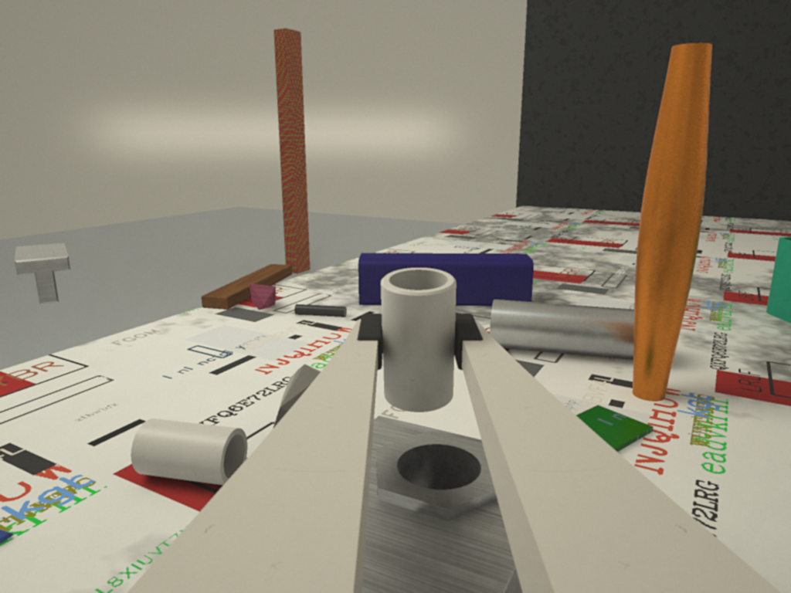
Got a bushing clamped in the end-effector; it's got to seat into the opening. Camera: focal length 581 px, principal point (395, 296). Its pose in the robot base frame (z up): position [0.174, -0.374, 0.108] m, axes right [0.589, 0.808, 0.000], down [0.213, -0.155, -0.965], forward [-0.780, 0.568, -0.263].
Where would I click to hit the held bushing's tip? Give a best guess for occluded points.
(418, 392)
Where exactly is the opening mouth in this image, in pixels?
(438, 465)
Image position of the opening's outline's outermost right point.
(481, 466)
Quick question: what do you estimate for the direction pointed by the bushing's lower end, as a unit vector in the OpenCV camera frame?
[0.02, 0.93, 0.38]
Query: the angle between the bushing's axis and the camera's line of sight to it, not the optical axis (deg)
58°
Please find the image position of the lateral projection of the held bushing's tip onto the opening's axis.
(439, 423)
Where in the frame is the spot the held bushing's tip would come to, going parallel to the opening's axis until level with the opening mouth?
(418, 431)
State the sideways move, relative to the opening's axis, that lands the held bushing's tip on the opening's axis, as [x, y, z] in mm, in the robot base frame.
[16.0, -6.4, 0.0]
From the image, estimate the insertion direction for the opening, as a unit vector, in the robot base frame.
[0.00, 0.00, -1.00]
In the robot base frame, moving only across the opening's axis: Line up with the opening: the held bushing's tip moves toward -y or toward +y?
-y
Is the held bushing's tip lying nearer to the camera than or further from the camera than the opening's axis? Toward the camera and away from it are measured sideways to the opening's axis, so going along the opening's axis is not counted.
Further
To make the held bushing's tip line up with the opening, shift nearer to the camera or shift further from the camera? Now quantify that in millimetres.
Nearer, 16 mm
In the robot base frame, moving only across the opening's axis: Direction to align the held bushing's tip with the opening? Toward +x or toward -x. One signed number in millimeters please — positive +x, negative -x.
16
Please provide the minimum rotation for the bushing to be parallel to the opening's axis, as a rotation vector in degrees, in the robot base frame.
[-5, -5, 0]
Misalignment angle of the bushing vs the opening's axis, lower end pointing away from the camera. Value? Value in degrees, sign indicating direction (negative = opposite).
7
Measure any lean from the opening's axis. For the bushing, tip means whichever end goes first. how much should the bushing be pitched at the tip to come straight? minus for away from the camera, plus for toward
+7°
